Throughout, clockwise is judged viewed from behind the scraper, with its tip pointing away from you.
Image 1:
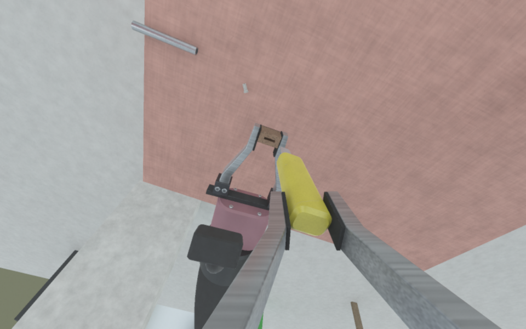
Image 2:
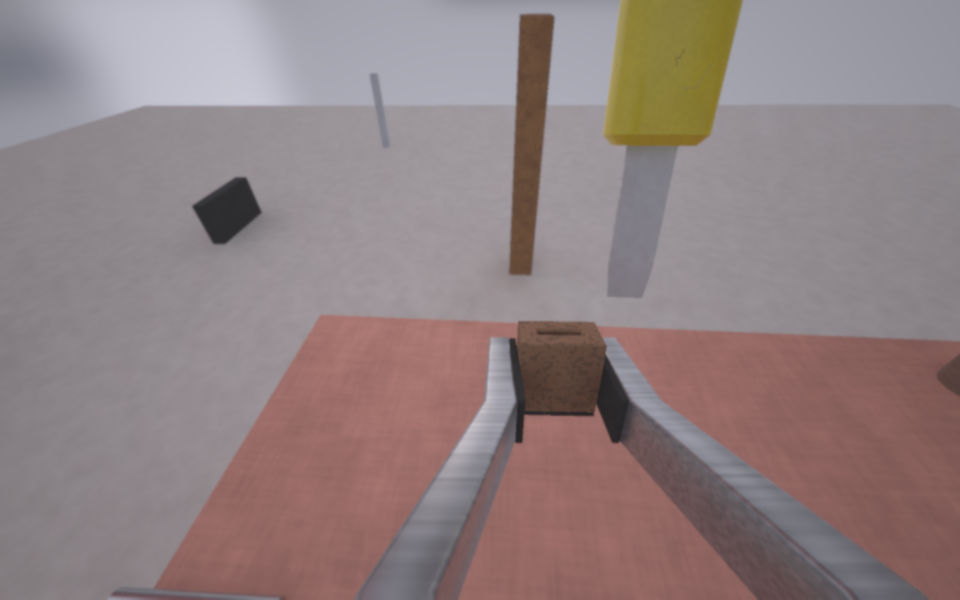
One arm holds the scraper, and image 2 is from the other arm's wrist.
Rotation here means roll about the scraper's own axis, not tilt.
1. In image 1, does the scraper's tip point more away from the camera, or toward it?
away
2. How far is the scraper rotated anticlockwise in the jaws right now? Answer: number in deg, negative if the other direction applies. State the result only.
-21
